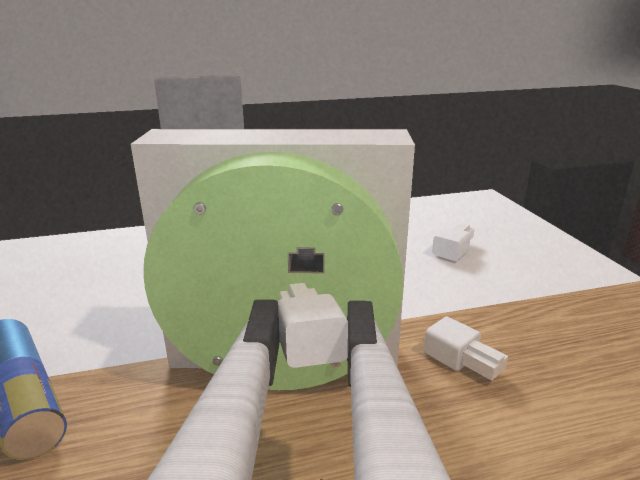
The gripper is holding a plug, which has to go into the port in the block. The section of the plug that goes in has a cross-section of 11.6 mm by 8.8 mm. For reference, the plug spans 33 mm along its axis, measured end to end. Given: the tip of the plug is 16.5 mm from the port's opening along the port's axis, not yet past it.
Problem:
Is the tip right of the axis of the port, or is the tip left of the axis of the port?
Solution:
left

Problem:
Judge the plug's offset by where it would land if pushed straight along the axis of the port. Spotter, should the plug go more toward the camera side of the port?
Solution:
Yes

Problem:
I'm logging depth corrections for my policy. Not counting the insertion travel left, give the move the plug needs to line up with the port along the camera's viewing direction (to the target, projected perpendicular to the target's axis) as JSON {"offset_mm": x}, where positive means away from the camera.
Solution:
{"offset_mm": -5.0}

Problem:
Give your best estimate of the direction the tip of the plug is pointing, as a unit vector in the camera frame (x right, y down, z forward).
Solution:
[-0.21, -0.25, 0.94]

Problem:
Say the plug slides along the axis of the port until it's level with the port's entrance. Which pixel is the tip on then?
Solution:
[300, 274]

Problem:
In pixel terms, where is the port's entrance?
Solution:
[306, 263]

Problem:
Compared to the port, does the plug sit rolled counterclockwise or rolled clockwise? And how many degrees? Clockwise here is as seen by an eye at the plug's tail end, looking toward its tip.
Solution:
0°

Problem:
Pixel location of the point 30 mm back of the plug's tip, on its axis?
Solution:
[315, 337]

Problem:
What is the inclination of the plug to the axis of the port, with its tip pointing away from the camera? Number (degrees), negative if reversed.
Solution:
12

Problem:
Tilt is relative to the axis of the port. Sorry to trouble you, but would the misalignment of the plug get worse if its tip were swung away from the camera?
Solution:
Yes

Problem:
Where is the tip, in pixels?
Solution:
[297, 298]

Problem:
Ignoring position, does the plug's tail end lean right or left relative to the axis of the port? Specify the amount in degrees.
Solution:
right, 13°

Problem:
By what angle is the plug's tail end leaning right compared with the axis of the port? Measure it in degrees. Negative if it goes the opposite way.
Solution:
13

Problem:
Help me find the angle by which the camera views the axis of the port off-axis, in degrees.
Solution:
29°

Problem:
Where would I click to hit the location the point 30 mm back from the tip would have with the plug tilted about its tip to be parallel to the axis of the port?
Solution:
[289, 355]
